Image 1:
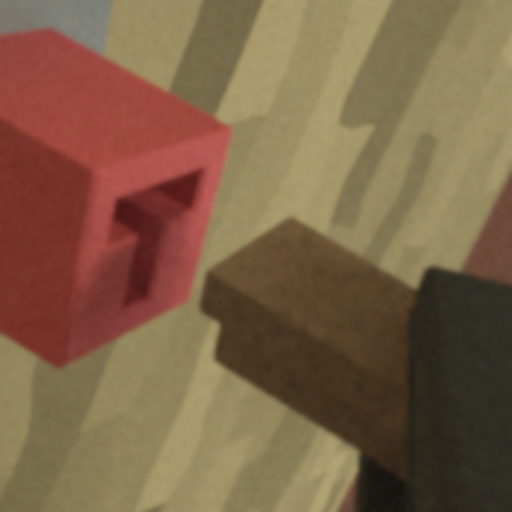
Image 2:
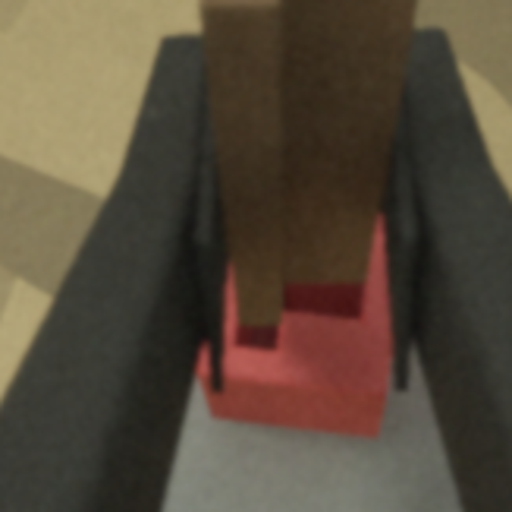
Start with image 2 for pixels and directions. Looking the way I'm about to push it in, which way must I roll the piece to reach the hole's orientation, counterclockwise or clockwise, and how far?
Clockwise, 7°.
